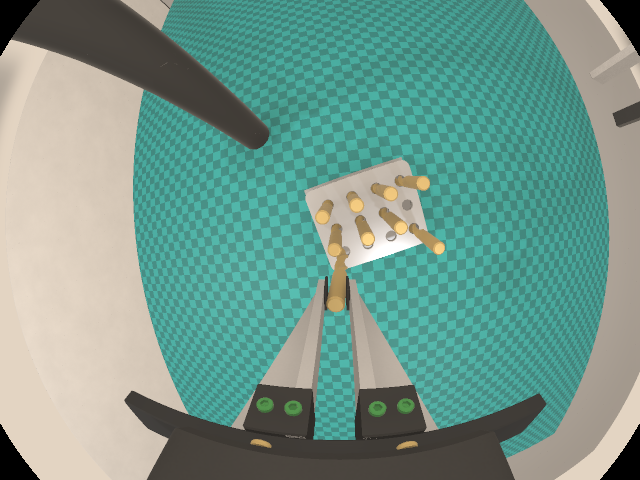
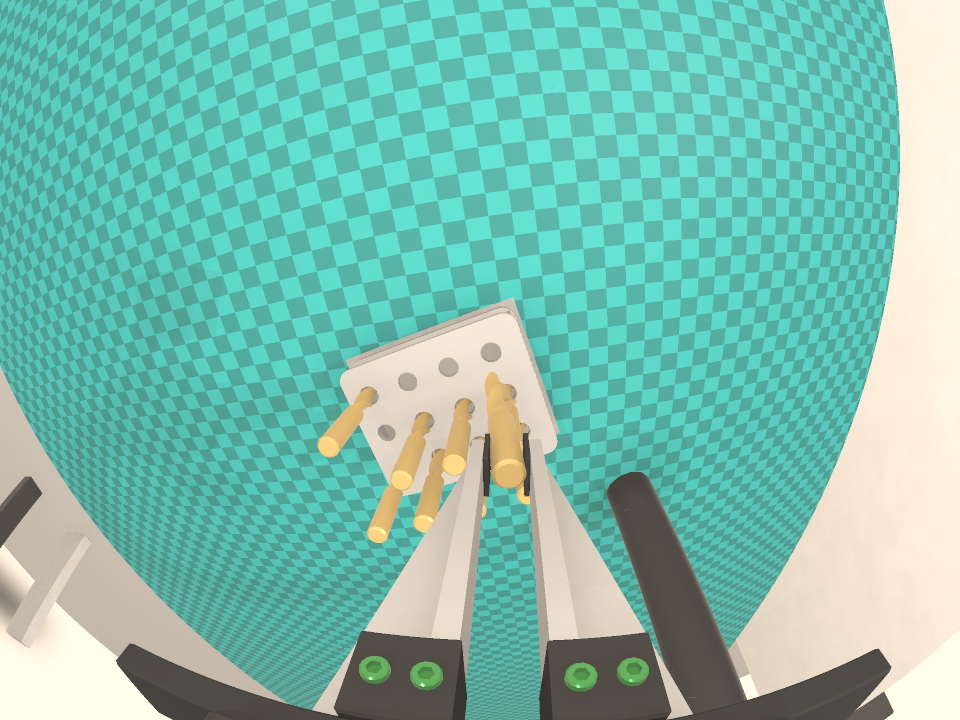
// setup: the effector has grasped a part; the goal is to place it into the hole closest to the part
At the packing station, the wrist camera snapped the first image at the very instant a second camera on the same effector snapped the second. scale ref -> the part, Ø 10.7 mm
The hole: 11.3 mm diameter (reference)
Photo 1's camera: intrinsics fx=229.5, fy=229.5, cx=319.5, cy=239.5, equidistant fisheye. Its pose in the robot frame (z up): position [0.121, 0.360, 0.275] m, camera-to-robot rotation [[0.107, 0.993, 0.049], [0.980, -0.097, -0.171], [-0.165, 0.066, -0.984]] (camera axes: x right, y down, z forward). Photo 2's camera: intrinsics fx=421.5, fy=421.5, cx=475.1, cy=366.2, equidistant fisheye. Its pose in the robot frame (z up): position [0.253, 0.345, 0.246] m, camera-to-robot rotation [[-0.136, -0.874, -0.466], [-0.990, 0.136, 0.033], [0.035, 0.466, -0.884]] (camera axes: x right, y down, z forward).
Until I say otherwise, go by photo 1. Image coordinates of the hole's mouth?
(344, 251)
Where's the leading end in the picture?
(343, 252)
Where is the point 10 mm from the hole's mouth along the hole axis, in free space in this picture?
(344, 254)
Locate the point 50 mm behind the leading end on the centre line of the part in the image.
(340, 274)
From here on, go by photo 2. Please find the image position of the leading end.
(494, 380)
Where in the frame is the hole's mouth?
(491, 352)
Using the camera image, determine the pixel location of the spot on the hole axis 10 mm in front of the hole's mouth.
(490, 357)
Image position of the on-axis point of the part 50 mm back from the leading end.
(500, 419)
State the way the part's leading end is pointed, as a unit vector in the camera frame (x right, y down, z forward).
[-0.01, -0.28, 0.96]
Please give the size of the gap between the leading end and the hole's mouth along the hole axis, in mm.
27 mm
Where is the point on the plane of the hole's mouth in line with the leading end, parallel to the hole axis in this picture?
(494, 366)
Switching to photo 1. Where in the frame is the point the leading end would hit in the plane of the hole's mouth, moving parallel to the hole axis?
(343, 244)
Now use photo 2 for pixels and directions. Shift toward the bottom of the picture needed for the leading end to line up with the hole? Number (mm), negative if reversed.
-8
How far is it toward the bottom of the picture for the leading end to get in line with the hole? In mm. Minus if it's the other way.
-8
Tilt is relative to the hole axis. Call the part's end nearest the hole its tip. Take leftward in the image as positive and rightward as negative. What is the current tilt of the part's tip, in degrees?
3°
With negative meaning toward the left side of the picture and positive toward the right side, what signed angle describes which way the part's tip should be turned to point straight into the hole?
+3°
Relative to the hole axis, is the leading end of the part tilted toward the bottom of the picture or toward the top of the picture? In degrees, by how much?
0°
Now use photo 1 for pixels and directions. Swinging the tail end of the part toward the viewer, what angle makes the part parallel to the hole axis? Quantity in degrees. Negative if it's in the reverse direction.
0
